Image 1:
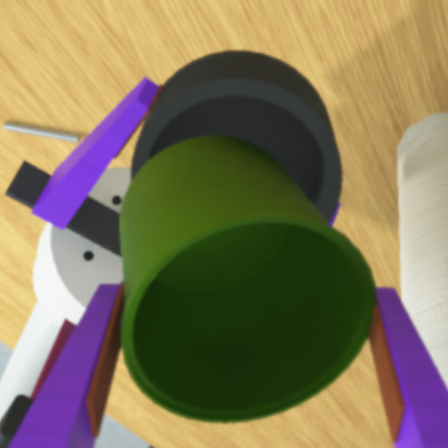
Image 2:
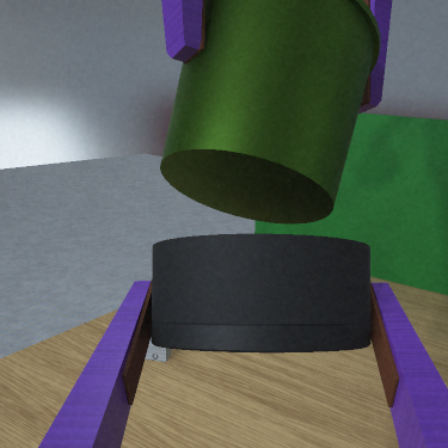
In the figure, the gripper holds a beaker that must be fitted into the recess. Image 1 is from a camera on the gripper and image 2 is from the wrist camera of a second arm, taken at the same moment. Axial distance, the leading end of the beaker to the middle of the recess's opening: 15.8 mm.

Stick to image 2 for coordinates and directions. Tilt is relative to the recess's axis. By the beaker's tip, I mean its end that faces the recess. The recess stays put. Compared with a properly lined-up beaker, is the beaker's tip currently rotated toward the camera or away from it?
The tip is rotated 8° toward the camera.
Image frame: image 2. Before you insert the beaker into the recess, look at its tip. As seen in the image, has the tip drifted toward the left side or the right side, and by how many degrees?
The left side, 12 degrees
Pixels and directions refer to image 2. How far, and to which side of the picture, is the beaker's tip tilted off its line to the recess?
12° to the left
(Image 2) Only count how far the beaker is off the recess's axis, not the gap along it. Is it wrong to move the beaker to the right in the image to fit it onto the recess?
No
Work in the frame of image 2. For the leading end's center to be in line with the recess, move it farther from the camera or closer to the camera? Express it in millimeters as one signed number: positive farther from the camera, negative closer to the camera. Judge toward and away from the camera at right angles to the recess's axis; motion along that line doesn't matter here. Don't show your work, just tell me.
+6.7
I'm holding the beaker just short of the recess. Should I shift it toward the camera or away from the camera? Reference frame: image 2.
I should shift it away from the camera.
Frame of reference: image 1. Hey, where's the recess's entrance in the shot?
[236, 185]
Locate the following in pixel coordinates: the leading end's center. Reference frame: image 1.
[209, 220]
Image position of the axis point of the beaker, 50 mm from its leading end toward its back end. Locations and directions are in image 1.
[253, 329]
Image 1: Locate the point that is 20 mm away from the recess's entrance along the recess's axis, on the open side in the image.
[234, 217]
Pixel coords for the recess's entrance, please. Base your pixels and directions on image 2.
[261, 249]
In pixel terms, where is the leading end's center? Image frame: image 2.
[246, 191]
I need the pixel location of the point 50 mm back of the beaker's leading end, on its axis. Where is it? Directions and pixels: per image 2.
[283, 39]
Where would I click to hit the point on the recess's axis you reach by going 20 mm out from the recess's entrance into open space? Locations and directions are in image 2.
[261, 183]
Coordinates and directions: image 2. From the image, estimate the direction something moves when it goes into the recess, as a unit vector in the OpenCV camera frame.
[-0.01, 1.00, -0.04]
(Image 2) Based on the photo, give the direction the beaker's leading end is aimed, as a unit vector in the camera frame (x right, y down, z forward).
[-0.22, 0.96, -0.17]
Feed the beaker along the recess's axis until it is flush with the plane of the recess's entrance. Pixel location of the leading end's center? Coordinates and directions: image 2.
[246, 246]
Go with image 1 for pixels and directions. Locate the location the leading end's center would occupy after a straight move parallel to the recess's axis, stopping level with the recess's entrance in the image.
[212, 194]
